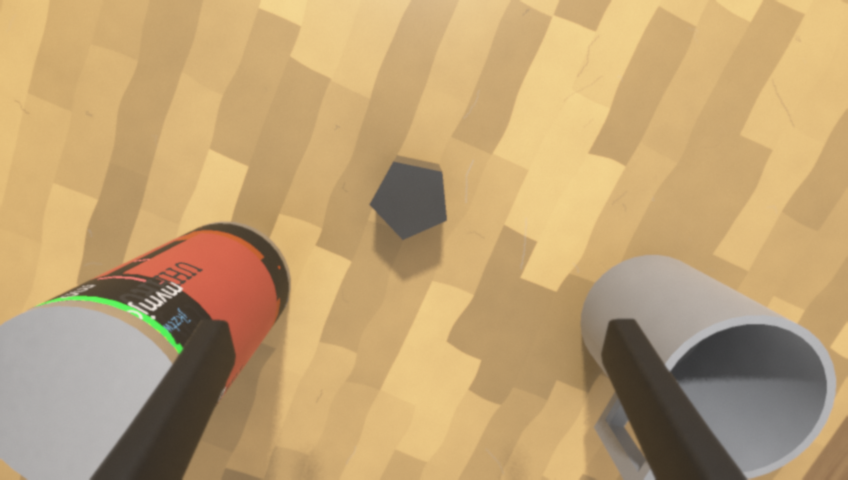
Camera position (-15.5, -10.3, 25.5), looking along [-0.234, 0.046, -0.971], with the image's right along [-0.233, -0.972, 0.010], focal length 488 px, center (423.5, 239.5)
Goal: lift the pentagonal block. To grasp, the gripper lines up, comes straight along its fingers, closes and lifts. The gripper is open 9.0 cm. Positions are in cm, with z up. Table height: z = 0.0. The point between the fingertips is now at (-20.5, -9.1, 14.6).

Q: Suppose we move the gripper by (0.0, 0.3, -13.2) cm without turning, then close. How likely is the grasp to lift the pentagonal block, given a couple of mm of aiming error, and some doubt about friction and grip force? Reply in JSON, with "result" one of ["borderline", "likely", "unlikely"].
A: {"result": "unlikely"}

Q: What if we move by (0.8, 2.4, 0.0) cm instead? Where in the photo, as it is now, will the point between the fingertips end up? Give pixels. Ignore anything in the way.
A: (313, 333)

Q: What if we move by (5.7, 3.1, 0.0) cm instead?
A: (218, 138)
